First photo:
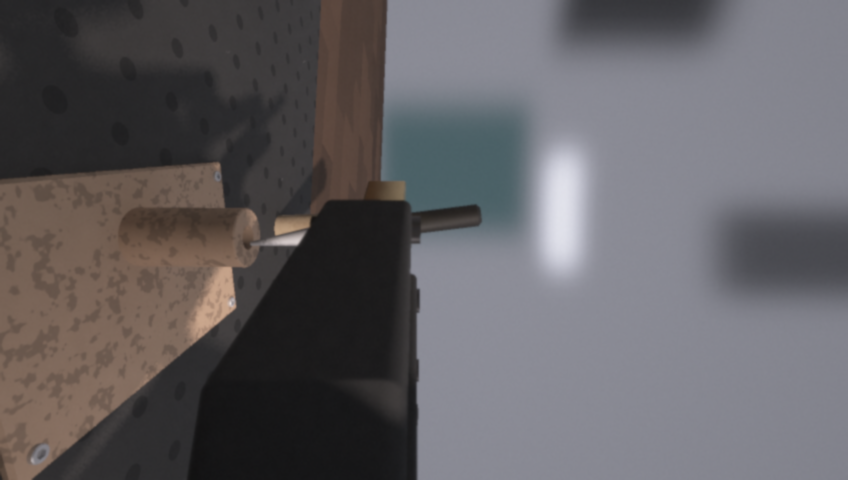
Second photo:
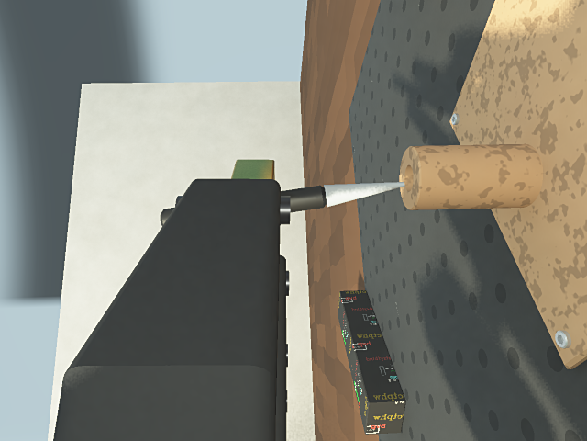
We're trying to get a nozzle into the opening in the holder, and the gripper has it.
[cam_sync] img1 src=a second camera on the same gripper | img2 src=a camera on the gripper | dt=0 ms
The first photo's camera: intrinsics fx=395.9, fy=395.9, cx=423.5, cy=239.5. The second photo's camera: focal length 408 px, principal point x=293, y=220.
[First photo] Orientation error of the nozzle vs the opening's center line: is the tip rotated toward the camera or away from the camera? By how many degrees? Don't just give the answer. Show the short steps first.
If it were straight, the nozzle would be seen about 66° from end-on
It's seen about 62° from end-on
Its back end leans 66 - 62 = 4° toward the camera, so its tip points away from the camera
=> away, 4°
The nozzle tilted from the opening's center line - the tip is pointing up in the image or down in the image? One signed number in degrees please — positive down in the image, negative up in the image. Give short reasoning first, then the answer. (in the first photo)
Tip at x=251, y=243
50 mm back along its center line: x=416, y=222
If it were straight, that would be at x=418, y=245
The difference has a component of 22.1 px up in the image
At about 3.42 px/mm, that's 22.1 / 3.42 = 6.5 mm
Its back end leans asin(6.5 / 50) = 7° that way, so its tip points down in the image
=> 7
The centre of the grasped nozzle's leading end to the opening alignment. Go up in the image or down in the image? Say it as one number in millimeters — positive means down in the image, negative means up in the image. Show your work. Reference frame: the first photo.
Tip at x=251, y=243, opening at x=248, y=237
Gap along the axis ≈ 2.3 mm
Pushed straight in, it lands at x=243, y=243
Its miss has a component of 5.9 px down in the image
Scale that way ≈ 3.31 px/mm
Offset = 5.9 / 3.31 = 1.8 mm
=> -1.8
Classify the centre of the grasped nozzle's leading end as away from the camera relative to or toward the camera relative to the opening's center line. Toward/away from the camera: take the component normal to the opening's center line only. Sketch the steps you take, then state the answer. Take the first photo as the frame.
The first photo: tip at x=251, y=243, opening at x=248, y=237
The second photo: tip at x=404, y=184, opening at x=408, y=178
Let g be the gap along the axis, d the offset away from the first photo's camera, and s the offset downward in the first photo
s ≈ 1.8 mm
In the first photo it looks 0.9 mm out along the axis: 0.91 g + 0.42 d = 0.9
In the second photo it looks 1.5 mm across the axis (down is positive): -0.85 d - 0.52 s = 1.5
Solving: g = 2.3 mm, d = -2.9 mm
=> toward
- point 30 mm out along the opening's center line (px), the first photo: x=346, y=238
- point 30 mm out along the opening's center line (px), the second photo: x=303, y=180
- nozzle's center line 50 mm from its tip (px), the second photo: x=226, y=210
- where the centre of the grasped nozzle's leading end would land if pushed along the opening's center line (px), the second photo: x=412, y=183
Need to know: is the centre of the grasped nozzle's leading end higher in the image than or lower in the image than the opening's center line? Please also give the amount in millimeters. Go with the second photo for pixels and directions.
lower, 1.5 mm
